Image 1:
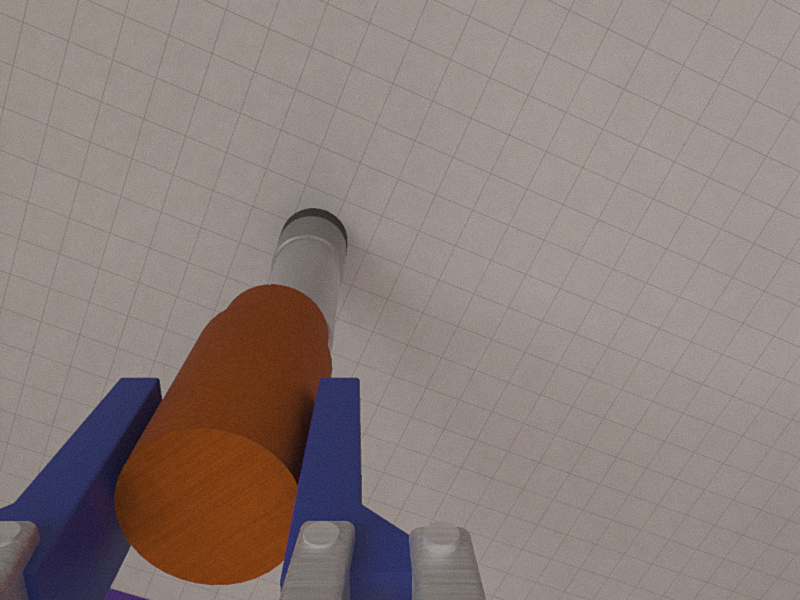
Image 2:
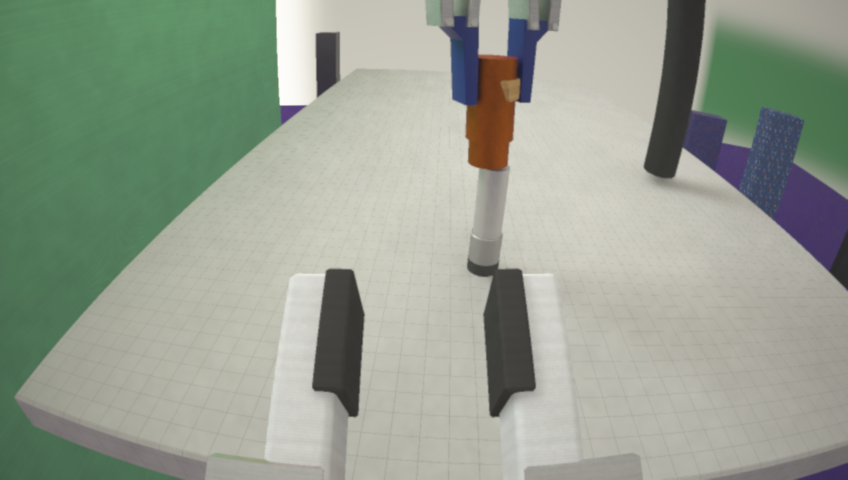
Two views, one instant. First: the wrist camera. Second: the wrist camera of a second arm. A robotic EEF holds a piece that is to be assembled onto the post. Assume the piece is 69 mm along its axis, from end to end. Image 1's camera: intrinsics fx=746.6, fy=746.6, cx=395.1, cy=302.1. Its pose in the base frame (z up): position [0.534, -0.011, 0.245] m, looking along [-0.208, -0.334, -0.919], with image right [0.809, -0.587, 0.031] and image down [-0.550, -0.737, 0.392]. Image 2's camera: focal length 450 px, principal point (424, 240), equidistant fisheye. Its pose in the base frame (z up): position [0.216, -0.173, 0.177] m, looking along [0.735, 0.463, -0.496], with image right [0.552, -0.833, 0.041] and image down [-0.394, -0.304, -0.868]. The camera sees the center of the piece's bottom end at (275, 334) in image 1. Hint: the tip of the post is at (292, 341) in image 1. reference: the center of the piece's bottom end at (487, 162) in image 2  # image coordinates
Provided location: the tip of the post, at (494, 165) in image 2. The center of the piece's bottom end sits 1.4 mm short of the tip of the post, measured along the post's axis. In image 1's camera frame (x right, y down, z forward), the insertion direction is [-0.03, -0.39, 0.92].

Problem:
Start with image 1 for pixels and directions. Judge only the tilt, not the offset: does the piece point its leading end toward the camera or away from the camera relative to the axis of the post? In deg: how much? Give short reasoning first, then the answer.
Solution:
If it were straight, the piece would be seen about 26° from end-on
It's seen about 25° from end-on
Its rear end leans 26 - 25 = 1° toward the camera, so its leading end points away from the camera
Answer: Away, 1°

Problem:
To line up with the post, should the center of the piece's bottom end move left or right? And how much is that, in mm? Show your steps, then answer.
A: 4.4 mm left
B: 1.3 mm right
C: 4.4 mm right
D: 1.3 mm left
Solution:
Leading end at (275, 334), post at (292, 341)
Gap along the axis ≈ 1.4 mm
Pushed straight on, it lands at (275, 331)
Its miss has a component of 18.1 px left
Scale that way ≈ 4.11 px/mm
Offset = 18.1 / 4.11 = 4.4 mm
Answer: C

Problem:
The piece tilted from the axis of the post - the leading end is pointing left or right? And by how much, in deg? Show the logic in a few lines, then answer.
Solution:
Leading end at (275, 334)
50 mm back along its center line: (233, 446)
If it were straight, that would be at (242, 452)
The difference has a component of 10.4 px left
At about 5.59 px/mm, that's 10.4 / 5.59 = 1.9 mm
Its rear end leans asin(1.9 / 50) = 2° that way, so its leading end points right
Answer: Right, 2°

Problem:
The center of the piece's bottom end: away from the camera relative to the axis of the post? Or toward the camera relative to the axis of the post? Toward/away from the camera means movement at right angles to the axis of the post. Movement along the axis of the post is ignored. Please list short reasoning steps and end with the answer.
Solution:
Image 1: leading end at (275, 334), post at (292, 341)
Image 2: leading end at (487, 162), post at (494, 165)
Let g be the gap along the axis, d the offset away from image 1's camera, and s the offset to the right in image 1
s ≈ -4.4 mm
In image 1 it looks -0.8 mm out along the axis: 0.45 g + 0.89 d + 0.02 s = -0.8
In image 2 it looks 1.4 mm out along the axis: 0.94 g - 0.32 d + 0.09 s = 1.4
Solving: g = 1.4 mm, d = -1.5 mm
Answer: Toward
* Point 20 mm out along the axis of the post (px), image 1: (283, 380)
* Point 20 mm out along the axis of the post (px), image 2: (497, 136)
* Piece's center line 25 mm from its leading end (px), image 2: (489, 125)
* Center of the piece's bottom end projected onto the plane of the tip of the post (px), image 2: (487, 164)
